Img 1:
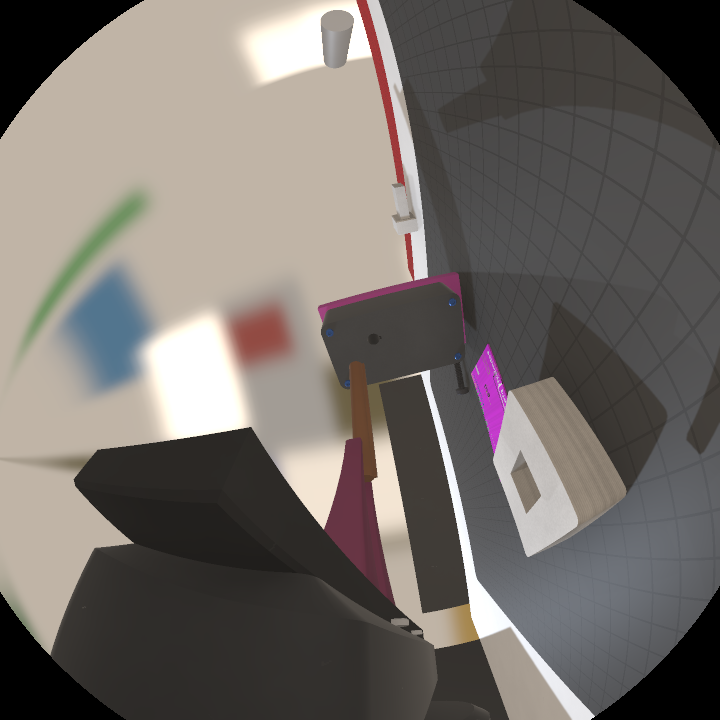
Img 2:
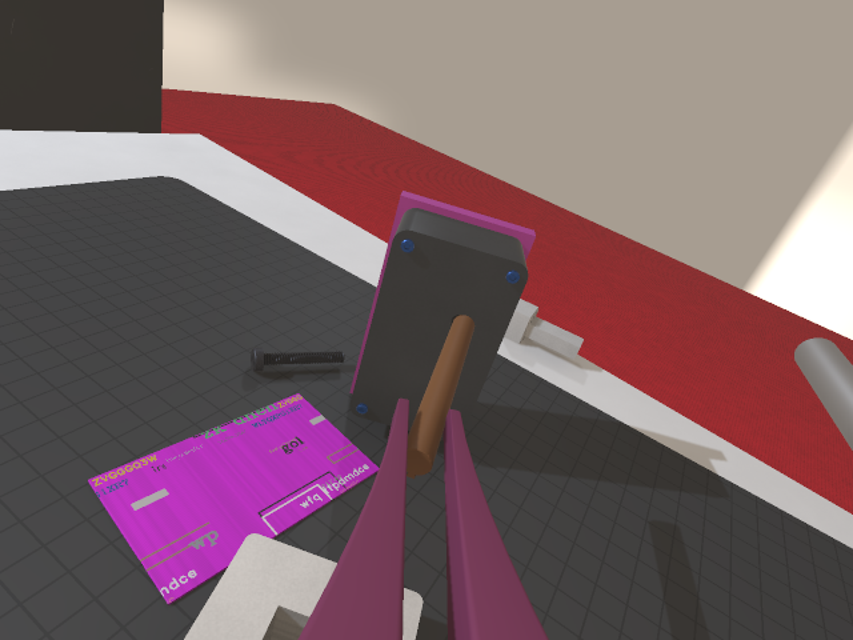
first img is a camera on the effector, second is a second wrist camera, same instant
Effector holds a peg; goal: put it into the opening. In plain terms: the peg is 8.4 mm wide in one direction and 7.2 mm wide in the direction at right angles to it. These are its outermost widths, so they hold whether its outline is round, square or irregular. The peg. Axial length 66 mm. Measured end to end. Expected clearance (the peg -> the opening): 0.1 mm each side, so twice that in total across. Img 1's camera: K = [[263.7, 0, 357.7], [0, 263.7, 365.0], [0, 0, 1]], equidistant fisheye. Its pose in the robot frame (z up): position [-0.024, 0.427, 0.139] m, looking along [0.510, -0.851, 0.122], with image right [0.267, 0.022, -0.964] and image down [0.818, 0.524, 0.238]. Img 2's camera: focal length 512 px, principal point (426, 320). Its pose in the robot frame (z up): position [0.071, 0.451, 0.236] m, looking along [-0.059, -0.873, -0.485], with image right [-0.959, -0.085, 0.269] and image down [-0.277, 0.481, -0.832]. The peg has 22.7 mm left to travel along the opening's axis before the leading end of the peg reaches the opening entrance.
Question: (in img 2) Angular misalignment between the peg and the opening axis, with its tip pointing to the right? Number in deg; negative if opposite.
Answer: 8
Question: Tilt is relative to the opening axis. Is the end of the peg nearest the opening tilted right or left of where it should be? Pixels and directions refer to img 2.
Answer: right
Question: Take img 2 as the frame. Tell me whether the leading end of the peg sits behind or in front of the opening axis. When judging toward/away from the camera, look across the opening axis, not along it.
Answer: In front
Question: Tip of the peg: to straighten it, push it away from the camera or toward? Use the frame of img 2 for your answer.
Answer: Toward
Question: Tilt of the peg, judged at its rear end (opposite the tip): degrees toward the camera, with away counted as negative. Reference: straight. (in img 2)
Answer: 2°
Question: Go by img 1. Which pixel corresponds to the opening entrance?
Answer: (373, 339)
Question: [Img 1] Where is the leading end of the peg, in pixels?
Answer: (355, 366)
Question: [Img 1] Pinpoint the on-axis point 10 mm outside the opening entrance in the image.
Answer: (374, 346)
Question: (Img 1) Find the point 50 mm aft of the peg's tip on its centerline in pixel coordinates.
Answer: (362, 444)
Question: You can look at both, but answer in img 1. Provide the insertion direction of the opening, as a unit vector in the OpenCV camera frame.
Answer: [-0.02, -0.52, 0.85]
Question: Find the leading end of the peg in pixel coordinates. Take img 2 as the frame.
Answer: (463, 324)
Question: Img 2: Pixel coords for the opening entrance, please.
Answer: (460, 323)
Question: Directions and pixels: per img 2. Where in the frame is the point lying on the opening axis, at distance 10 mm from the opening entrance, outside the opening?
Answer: (459, 337)
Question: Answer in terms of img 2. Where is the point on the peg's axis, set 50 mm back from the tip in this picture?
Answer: (431, 418)
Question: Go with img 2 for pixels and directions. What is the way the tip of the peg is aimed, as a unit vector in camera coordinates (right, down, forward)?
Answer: [0.22, -0.43, 0.87]
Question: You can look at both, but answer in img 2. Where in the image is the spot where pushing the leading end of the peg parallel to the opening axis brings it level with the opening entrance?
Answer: (465, 294)
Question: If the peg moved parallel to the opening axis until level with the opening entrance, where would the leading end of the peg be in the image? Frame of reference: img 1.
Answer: (355, 346)
